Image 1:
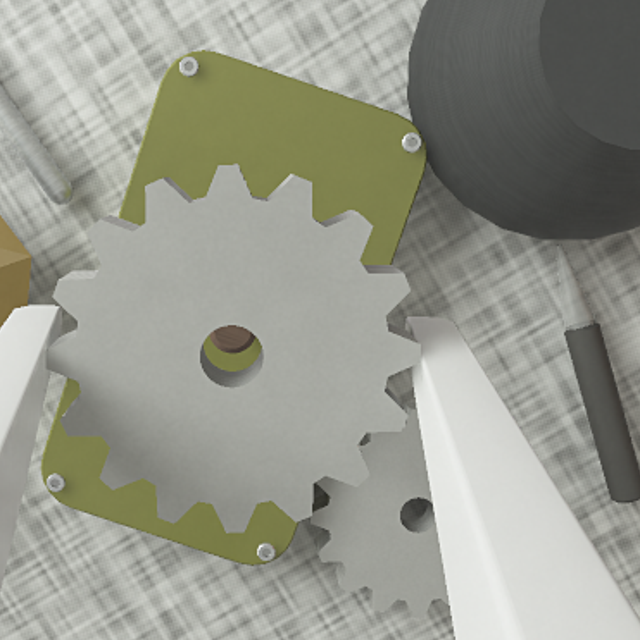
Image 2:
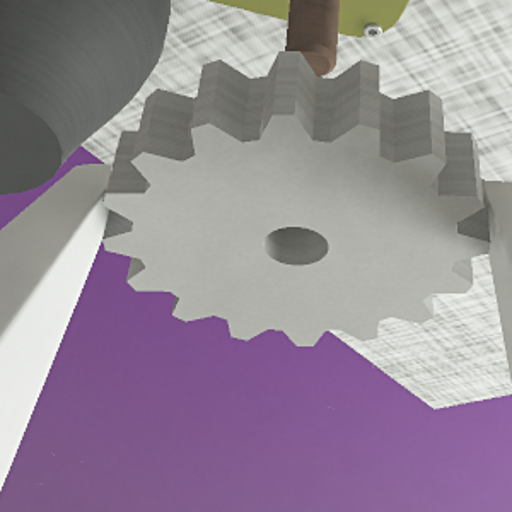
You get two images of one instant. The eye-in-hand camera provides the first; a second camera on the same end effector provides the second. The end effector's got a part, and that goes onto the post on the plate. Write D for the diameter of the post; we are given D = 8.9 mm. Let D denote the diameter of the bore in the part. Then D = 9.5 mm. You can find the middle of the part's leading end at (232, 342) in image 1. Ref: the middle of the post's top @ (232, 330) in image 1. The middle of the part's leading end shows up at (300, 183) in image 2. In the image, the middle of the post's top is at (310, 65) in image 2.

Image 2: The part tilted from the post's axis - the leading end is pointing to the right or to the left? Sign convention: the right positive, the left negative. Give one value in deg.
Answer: 0
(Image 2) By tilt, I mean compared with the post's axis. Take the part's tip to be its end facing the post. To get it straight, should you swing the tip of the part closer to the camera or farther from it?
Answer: closer
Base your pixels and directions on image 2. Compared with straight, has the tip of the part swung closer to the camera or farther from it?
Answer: farther
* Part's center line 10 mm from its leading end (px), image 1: (231, 354)
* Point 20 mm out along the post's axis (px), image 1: (232, 340)
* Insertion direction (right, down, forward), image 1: [0.02, -0.14, 0.99]
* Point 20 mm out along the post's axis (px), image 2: (302, 162)
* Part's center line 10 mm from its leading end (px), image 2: (296, 237)
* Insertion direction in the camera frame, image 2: [0.03, -0.76, 0.65]
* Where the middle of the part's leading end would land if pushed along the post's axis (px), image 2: (309, 65)
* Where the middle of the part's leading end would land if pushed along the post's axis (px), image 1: (233, 330)
